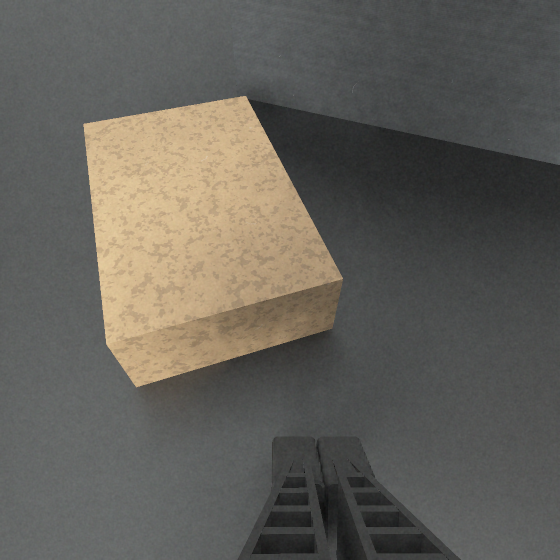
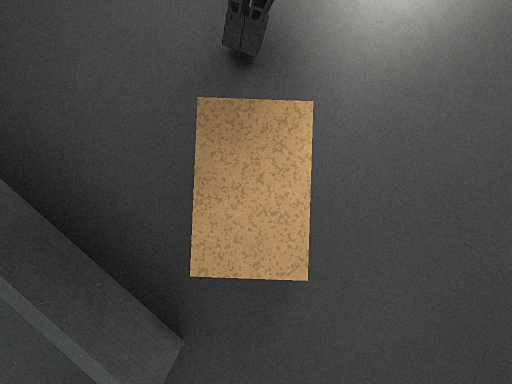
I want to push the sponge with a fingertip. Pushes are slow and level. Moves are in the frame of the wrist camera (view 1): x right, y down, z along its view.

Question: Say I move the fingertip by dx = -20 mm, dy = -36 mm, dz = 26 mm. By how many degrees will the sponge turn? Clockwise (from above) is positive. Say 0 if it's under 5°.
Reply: 0

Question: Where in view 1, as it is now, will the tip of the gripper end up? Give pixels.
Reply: (246, 312)

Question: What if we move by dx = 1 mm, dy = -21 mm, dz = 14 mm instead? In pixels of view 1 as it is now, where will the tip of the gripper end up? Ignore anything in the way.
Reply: (315, 370)

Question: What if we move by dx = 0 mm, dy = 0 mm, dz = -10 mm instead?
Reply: (319, 483)

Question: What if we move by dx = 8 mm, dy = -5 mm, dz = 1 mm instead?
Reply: (347, 441)

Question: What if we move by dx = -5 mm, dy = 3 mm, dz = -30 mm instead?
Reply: (300, 552)
